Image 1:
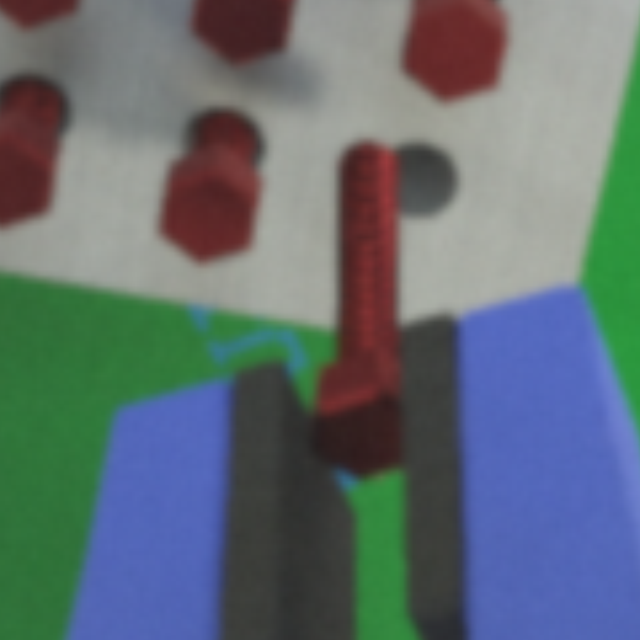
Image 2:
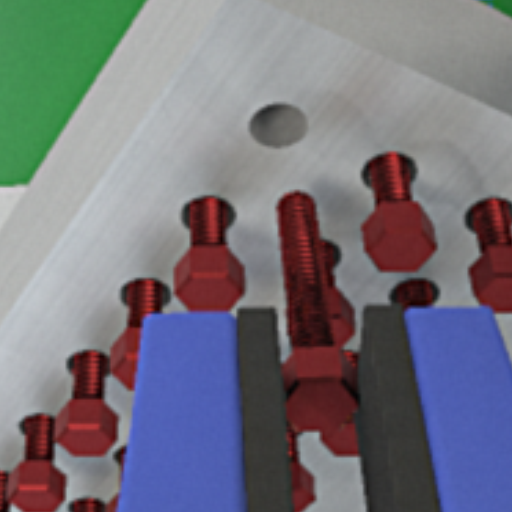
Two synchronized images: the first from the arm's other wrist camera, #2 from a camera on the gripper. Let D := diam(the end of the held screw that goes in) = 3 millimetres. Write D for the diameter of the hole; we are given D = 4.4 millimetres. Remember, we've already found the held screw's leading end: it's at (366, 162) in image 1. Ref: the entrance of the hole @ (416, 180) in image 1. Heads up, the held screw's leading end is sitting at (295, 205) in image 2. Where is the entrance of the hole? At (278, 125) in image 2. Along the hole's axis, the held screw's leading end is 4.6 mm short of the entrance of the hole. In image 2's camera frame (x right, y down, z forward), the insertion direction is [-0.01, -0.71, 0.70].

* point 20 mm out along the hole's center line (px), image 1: (404, 377)
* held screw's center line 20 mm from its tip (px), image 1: (368, 425)
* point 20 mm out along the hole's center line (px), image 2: (294, 337)
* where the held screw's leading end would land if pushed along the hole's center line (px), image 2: (292, 162)
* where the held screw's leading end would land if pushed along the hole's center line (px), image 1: (370, 123)
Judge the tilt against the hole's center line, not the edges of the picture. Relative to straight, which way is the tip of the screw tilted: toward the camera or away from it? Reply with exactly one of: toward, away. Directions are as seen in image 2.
away
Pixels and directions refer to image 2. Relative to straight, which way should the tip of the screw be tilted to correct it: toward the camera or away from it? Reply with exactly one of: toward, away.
toward
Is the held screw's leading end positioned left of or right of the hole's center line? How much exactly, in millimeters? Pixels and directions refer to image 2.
right, 0.8 mm
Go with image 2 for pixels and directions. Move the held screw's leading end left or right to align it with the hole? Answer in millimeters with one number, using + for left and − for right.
0.8
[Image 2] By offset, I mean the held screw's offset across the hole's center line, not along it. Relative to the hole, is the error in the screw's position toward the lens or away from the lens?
Away from the lens
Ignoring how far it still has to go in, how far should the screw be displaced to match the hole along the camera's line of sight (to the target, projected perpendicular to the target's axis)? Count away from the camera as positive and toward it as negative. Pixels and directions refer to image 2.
-3.8 mm
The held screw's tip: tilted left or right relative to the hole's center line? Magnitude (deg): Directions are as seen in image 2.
left, 1 degree
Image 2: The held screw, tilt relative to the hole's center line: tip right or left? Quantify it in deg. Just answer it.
left, 1 degree
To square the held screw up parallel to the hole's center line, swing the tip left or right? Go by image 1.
right
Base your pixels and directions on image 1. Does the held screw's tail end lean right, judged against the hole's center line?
yes
